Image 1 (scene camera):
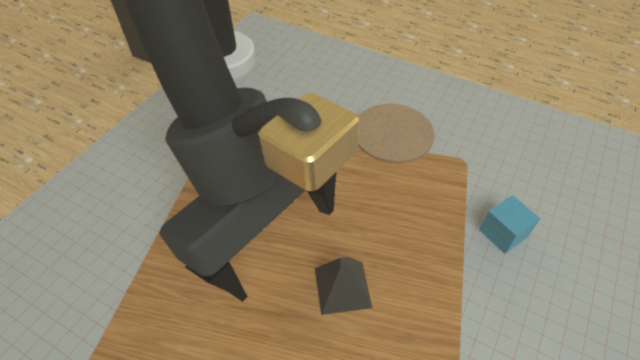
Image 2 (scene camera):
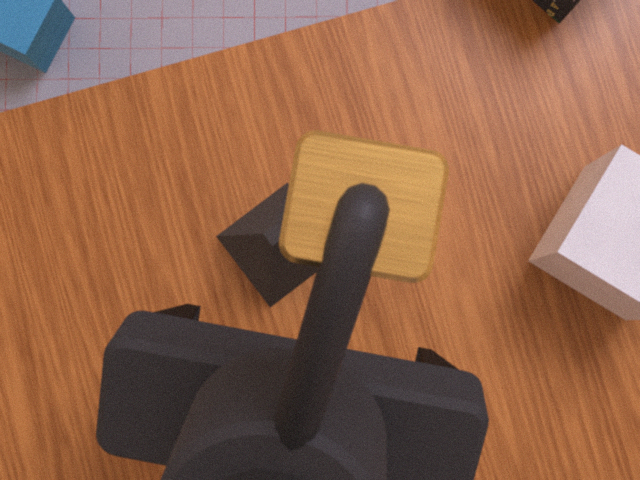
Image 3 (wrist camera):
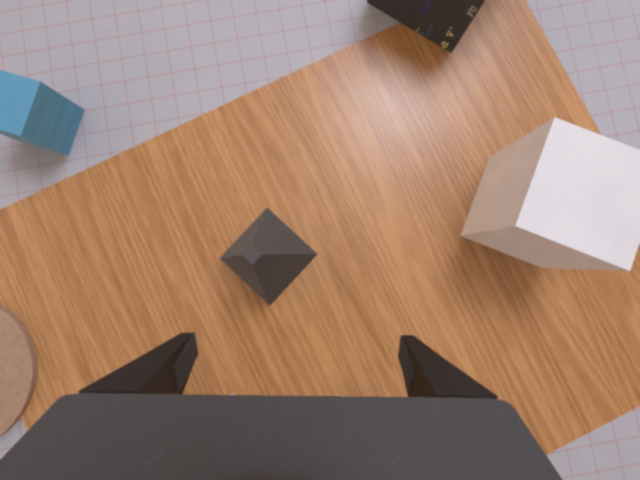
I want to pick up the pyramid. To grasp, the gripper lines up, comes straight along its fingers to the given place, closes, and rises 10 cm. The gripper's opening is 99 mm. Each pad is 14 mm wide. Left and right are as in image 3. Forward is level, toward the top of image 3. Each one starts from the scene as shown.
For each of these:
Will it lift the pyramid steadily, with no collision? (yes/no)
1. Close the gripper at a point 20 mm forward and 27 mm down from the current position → no
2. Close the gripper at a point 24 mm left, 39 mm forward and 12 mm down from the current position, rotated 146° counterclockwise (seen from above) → yes
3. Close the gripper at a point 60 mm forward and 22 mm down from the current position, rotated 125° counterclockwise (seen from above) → no
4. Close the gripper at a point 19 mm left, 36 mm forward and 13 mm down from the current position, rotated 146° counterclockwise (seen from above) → yes
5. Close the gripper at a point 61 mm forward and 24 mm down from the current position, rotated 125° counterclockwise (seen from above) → no
